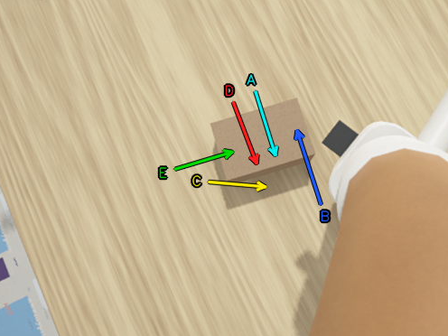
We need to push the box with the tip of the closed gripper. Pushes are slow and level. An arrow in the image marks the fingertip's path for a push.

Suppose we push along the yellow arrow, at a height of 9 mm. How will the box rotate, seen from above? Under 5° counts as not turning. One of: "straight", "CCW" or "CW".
CCW
